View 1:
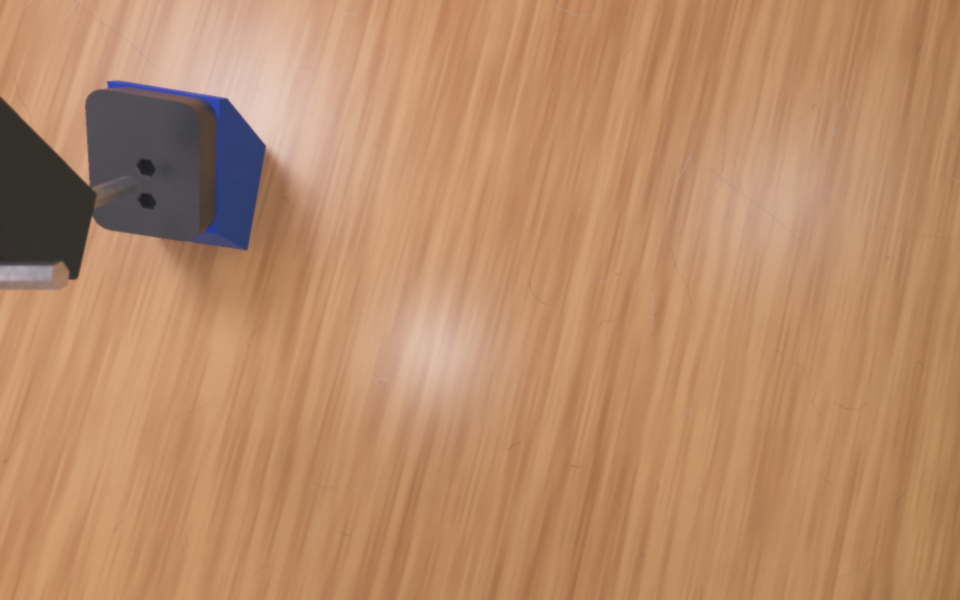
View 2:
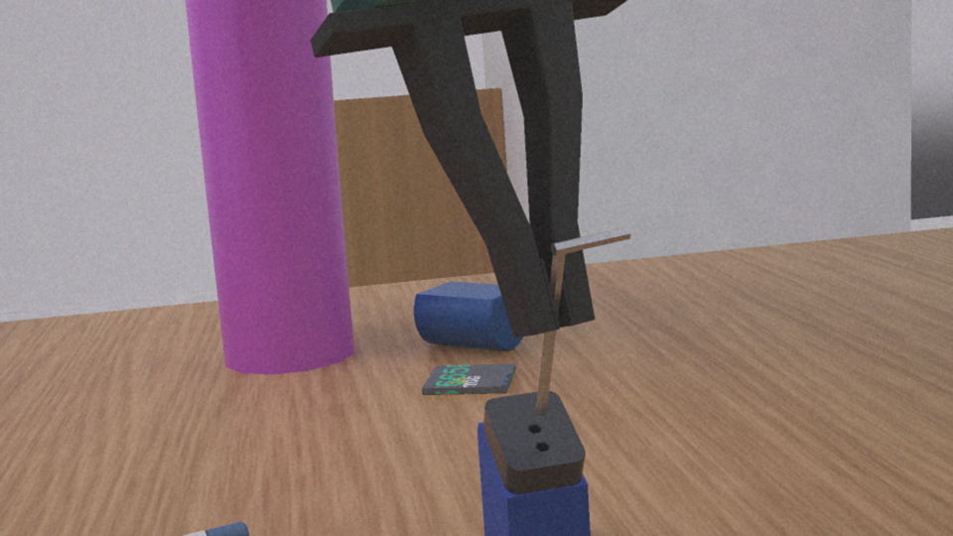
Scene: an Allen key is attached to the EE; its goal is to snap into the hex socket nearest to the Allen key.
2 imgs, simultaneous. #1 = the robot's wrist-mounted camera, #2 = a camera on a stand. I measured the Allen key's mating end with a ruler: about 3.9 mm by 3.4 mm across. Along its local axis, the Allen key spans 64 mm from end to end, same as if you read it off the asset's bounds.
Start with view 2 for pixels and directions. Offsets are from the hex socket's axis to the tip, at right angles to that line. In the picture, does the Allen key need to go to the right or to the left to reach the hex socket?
It needs to go to the left.

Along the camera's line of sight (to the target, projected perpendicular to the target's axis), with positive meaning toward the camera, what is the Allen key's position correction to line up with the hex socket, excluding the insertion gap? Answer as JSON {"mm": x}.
{"mm": -1.4}

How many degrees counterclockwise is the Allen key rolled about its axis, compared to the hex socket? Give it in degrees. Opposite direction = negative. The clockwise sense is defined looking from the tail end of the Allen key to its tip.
+9.1

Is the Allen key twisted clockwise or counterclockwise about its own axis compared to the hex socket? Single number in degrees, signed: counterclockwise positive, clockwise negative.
+9.1

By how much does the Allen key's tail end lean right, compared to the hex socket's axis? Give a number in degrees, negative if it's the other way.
0.0
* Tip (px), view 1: (130, 183)
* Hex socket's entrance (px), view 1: (145, 168)
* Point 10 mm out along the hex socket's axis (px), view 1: (123, 176)
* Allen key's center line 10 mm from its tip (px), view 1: (106, 192)
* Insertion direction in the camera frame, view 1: [0.00, -0.36, 0.93]
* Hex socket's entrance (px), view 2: (535, 428)
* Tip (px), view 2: (540, 412)
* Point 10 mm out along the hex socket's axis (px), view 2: (537, 405)
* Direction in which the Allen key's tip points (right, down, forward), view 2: [-0.05, 0.81, 0.59]
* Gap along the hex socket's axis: 8.4 mm
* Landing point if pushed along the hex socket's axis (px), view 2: (538, 431)
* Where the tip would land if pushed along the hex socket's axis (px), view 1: (148, 176)

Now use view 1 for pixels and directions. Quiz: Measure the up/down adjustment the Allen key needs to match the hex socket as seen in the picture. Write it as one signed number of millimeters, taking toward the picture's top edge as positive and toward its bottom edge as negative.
+1.9 mm

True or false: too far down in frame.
True
